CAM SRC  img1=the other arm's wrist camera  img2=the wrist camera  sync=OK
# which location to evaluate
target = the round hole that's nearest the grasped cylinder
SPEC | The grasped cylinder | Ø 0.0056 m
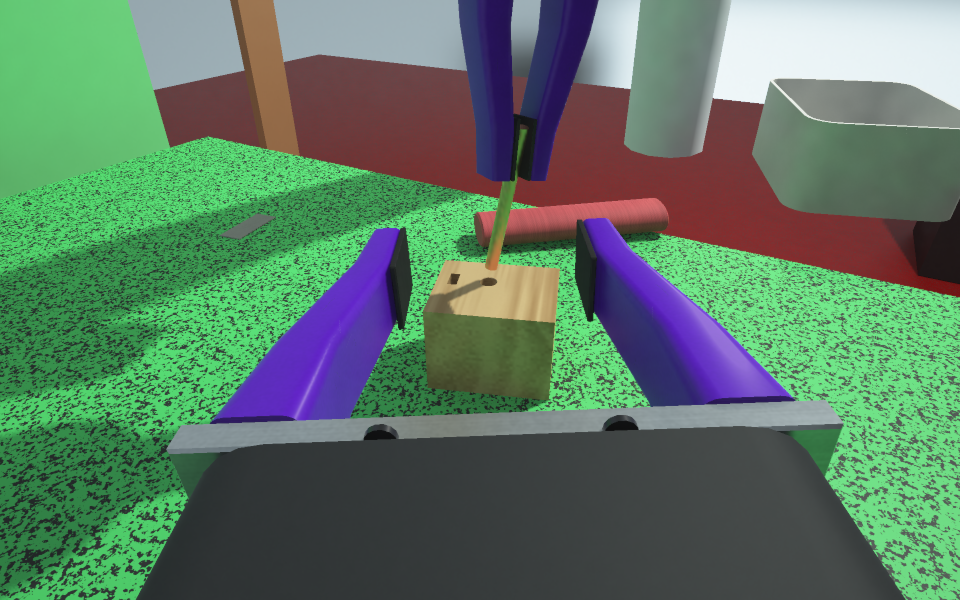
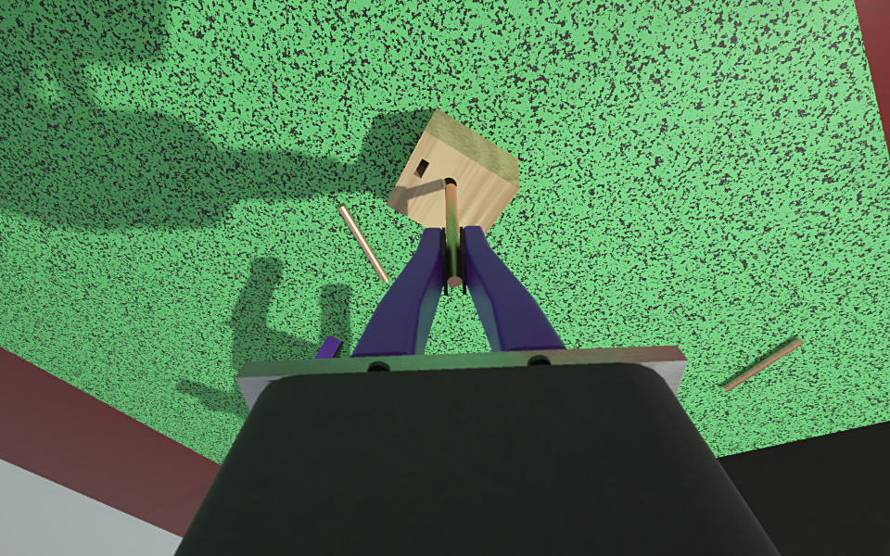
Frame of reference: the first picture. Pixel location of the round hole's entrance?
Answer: (488, 281)
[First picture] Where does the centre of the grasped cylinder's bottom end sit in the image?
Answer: (491, 267)
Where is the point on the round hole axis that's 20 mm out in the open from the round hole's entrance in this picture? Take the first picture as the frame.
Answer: (488, 240)
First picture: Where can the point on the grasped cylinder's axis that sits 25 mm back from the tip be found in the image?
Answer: (502, 216)
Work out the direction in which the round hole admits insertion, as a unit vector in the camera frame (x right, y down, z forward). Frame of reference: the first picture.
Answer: [0.00, 0.85, 0.53]
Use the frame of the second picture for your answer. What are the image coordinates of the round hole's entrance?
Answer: (448, 184)
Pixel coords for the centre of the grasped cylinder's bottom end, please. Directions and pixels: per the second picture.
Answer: (450, 188)
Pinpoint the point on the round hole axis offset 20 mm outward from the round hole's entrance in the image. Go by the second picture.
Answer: (443, 203)
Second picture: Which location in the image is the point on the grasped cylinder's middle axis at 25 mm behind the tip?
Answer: (452, 219)
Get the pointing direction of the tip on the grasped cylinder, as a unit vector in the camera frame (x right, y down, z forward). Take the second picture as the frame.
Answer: [-0.01, -0.70, 0.71]
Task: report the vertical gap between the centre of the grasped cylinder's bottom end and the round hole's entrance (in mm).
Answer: 6.5 mm
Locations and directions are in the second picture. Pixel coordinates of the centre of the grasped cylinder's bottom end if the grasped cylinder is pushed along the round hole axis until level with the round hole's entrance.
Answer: (452, 183)
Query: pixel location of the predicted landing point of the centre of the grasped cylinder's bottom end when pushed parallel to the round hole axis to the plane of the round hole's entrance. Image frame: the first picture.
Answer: (490, 279)
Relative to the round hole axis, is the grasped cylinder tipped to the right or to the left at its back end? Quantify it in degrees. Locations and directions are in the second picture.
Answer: right, 10°
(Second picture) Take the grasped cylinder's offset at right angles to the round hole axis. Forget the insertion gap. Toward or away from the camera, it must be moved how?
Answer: Away from the camera
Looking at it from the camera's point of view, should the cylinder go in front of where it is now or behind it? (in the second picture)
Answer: behind
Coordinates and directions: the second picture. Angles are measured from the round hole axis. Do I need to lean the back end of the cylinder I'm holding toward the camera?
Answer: Yes.
